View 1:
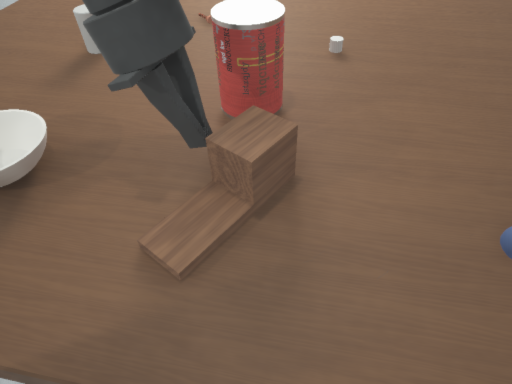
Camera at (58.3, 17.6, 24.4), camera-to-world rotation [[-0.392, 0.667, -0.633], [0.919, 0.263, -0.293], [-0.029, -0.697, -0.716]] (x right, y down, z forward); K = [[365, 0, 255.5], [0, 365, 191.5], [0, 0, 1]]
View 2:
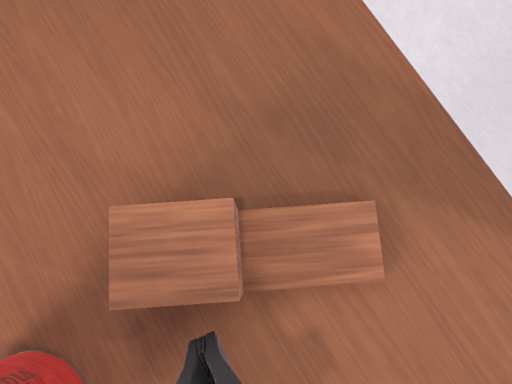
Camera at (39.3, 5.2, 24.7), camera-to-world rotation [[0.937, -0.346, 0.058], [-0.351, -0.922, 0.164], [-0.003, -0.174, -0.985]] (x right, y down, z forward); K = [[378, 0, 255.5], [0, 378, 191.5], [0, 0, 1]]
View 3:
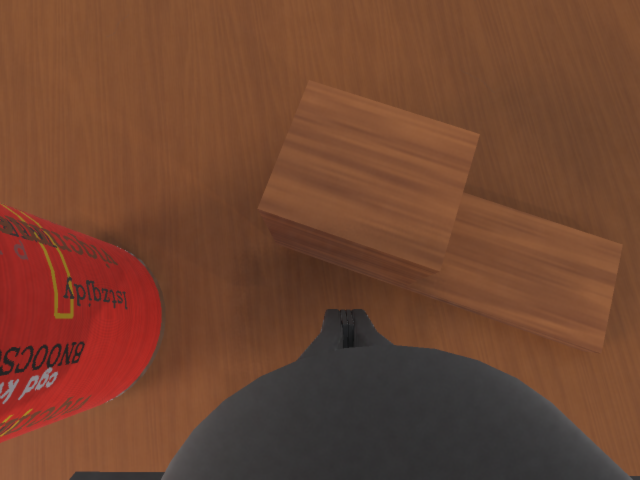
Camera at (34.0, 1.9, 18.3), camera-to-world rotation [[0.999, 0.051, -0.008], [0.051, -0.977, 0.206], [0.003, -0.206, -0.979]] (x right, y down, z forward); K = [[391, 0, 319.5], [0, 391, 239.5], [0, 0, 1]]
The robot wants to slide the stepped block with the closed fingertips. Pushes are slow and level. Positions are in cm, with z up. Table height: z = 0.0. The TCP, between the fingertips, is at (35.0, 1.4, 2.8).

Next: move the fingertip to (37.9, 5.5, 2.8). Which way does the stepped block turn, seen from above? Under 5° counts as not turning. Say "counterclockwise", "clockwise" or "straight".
counterclockwise

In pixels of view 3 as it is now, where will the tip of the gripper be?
(417, 237)

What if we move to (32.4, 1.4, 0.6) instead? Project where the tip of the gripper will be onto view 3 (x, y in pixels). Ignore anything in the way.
(282, 332)
